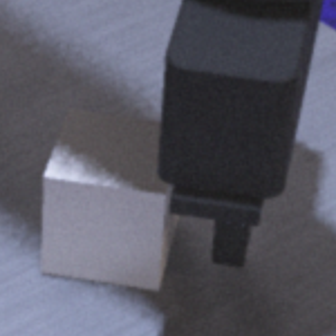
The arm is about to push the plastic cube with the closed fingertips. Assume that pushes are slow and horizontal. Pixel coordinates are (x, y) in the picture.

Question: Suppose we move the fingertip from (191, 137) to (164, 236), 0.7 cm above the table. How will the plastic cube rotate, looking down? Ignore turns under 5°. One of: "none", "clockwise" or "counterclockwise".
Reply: clockwise
